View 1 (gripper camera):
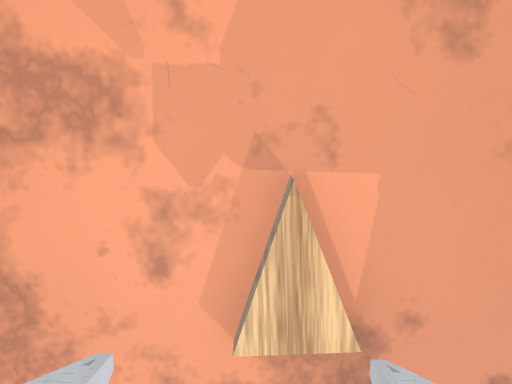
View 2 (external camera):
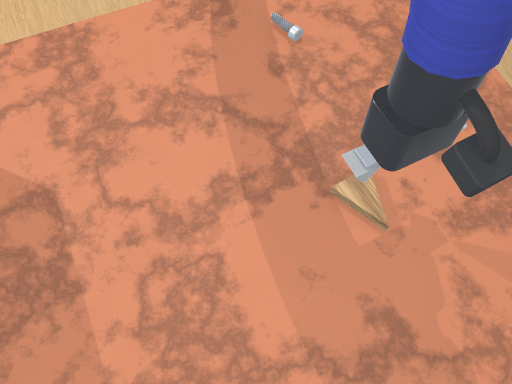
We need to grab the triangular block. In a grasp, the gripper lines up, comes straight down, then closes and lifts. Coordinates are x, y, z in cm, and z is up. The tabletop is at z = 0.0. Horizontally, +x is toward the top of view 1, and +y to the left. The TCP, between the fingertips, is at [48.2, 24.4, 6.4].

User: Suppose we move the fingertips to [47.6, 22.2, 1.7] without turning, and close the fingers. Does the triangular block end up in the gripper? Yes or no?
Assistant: No

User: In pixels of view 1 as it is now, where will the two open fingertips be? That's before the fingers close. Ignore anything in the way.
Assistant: [215, 299] and [393, 304]

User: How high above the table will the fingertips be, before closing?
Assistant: 1.7 cm
